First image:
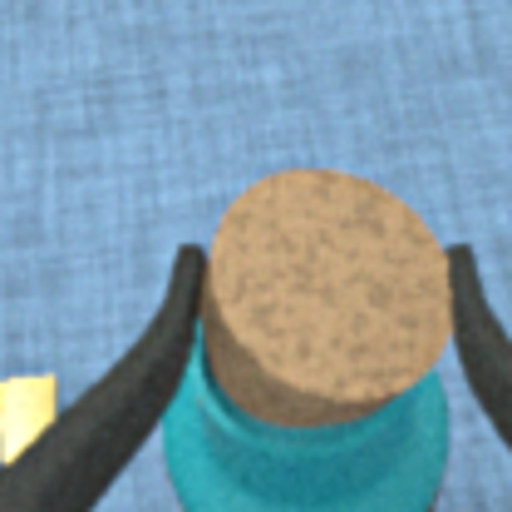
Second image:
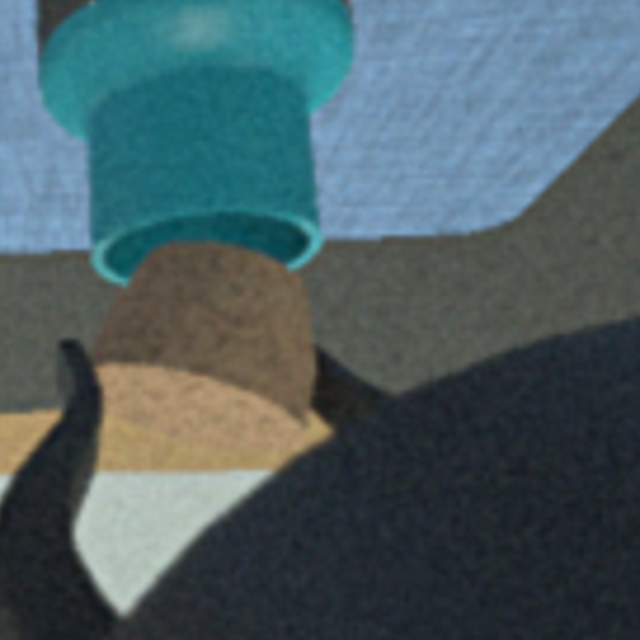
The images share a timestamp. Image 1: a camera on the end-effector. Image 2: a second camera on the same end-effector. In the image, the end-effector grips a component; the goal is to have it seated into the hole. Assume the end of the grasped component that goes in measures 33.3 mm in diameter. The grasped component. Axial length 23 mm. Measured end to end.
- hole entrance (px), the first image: (303, 344)
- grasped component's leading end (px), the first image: (289, 346)
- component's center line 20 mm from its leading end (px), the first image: (330, 287)
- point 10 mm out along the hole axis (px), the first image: (302, 316)
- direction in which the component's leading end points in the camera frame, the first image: [-0.31, 0.51, 0.81]
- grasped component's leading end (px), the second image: (224, 280)
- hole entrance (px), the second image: (203, 253)
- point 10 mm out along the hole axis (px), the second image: (207, 310)
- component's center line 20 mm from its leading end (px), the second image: (193, 393)
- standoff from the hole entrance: 5.9 mm
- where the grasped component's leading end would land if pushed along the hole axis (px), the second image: (221, 246)
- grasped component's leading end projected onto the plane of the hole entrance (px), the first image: (290, 362)

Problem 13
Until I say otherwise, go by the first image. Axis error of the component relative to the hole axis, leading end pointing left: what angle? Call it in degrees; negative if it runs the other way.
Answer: 18

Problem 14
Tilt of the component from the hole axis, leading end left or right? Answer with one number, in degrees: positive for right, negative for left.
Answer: -18

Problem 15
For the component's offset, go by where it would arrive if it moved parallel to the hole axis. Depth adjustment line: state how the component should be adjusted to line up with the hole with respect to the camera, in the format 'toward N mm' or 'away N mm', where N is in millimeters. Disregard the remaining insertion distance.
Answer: away 3.0 mm
